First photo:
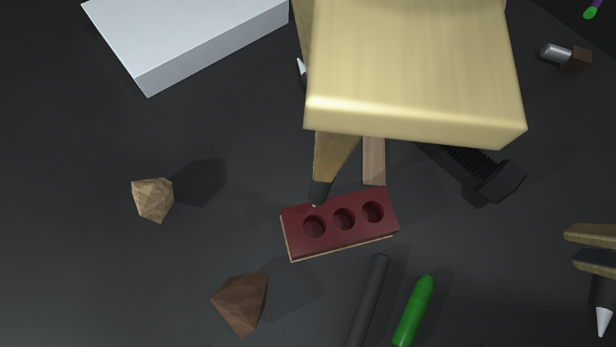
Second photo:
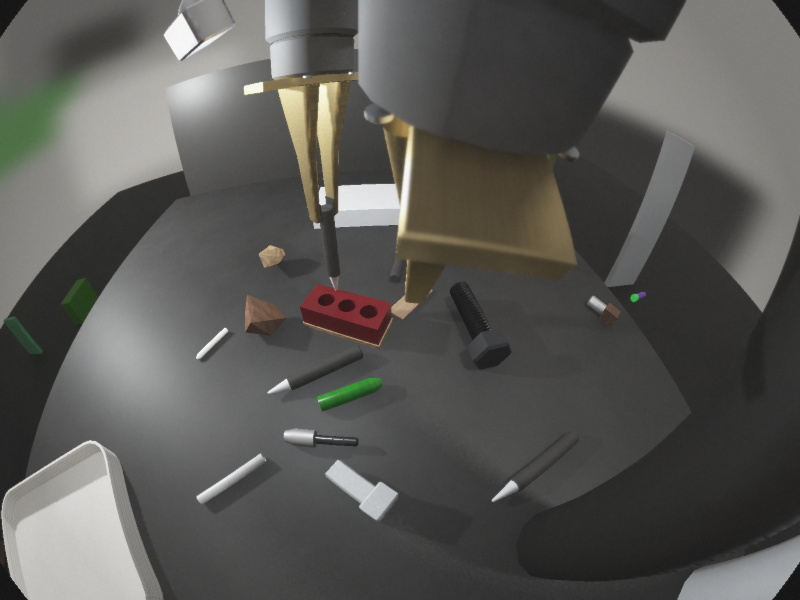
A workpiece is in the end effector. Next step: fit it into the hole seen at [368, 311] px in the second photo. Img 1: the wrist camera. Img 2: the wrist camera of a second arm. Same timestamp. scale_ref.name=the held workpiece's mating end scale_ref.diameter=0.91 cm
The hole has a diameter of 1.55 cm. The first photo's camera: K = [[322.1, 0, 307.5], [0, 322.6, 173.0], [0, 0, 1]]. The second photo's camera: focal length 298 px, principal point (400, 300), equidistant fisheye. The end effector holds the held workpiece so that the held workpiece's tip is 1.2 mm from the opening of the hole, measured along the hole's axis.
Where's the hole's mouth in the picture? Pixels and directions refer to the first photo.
(372, 211)

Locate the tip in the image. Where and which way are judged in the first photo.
(314, 205)

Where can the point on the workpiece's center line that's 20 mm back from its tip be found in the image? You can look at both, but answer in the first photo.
(317, 196)

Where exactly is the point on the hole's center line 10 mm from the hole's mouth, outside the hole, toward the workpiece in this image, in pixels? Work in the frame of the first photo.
(376, 207)

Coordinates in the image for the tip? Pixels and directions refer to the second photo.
(336, 290)

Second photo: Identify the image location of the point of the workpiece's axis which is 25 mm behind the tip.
(333, 268)

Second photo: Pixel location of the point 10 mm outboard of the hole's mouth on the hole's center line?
(368, 303)

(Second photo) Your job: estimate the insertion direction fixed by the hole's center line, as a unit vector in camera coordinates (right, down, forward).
[-0.03, 0.72, 0.69]

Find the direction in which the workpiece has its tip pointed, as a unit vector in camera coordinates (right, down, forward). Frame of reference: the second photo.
[-0.03, 0.72, 0.69]

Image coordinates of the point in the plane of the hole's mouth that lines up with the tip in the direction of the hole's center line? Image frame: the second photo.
(336, 291)

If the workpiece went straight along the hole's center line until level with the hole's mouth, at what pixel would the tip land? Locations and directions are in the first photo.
(314, 206)

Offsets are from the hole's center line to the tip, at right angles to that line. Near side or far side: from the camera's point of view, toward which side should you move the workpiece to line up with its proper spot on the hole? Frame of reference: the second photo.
Near side

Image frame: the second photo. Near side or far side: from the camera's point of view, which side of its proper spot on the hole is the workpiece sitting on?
Far side
